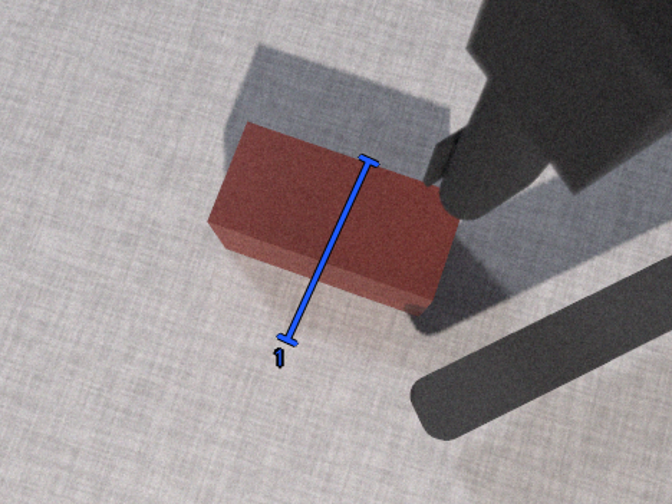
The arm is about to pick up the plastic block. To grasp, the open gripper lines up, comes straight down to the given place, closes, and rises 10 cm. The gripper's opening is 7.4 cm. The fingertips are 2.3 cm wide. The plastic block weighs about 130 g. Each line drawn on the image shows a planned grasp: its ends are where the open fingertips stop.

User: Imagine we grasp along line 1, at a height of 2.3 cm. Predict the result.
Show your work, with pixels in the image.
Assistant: Open fingertips: (287, 339) and (368, 160)
Way in: clear.
The fingers overlap it by 2.2 cm from their tips.
Width at the pads: 3.8 cm
Once gripped, the pads press on it head-on.
Weight: about 130 g
Center of mass: (338, 224), 0.1 cm horizontally from the middle of where it's gripped
The pads can hold that.
Answer: It's held firmly, and lifts cleanly.
